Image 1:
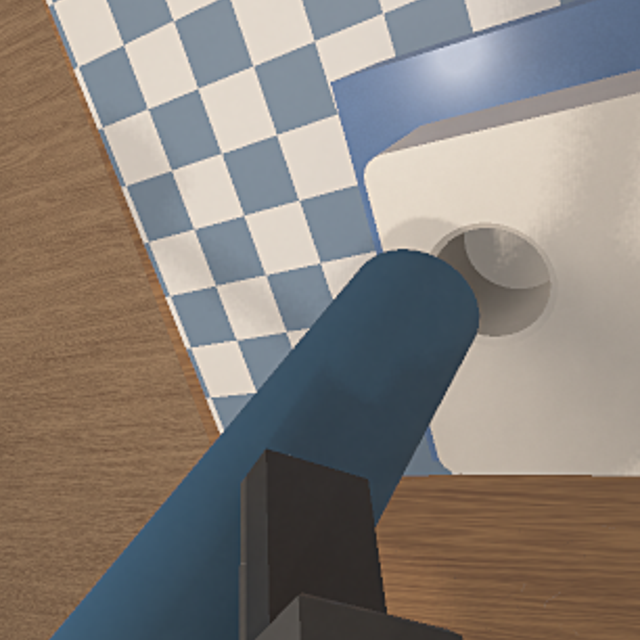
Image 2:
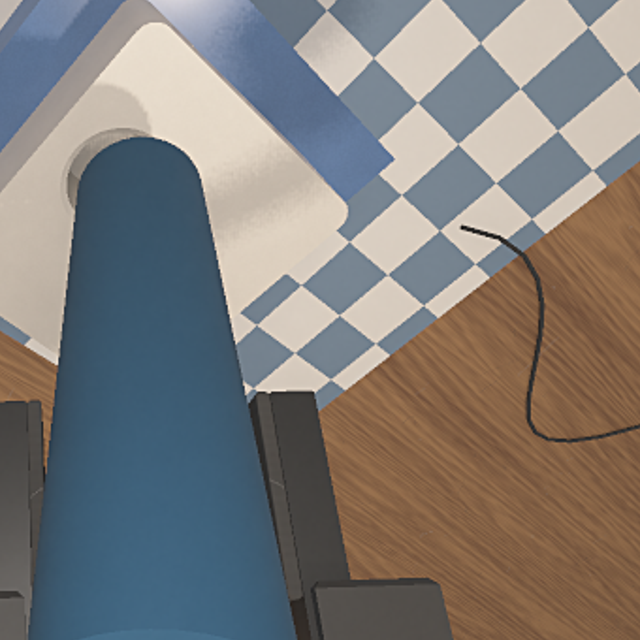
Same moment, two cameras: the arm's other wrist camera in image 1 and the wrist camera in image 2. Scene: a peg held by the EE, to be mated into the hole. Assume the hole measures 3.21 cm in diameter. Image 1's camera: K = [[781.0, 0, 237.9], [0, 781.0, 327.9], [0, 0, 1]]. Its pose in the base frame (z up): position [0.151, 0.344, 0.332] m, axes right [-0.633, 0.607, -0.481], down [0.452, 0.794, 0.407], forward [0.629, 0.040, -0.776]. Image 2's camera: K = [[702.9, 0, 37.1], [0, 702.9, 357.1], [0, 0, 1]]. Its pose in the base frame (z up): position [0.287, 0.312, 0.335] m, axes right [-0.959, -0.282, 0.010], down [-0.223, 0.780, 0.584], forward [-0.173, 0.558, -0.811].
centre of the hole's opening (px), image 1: (487, 286)
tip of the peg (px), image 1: (412, 309)
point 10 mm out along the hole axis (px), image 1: (478, 300)
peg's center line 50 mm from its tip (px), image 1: (327, 434)
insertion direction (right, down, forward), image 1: [0.48, -0.41, 0.78]
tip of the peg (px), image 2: (138, 197)
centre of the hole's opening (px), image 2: (118, 186)
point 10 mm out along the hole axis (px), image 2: (122, 199)
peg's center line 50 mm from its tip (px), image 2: (143, 307)
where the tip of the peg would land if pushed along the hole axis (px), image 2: (123, 148)
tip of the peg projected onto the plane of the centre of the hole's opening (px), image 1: (453, 257)
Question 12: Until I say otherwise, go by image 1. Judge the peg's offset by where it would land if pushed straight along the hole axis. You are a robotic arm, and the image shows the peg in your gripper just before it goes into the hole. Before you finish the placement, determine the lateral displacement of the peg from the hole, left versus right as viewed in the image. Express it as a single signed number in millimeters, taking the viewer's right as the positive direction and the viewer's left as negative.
-10.2 mm
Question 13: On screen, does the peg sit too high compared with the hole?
Yes
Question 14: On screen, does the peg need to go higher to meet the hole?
No
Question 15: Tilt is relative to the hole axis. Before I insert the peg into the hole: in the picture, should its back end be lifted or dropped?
Lifted
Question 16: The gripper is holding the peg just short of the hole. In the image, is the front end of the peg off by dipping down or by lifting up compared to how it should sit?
up
